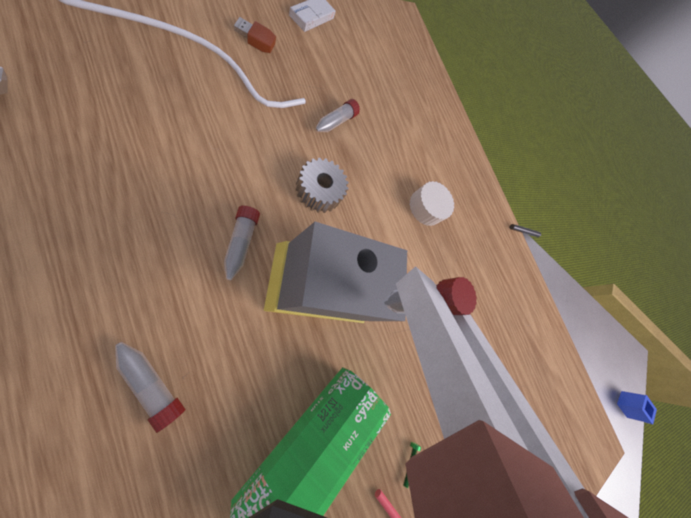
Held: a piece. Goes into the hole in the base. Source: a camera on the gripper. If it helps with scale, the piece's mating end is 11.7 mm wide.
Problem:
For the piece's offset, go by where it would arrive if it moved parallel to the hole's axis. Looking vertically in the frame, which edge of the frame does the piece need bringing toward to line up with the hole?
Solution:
The top edge
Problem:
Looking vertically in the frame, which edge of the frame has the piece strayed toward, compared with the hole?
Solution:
The bottom edge
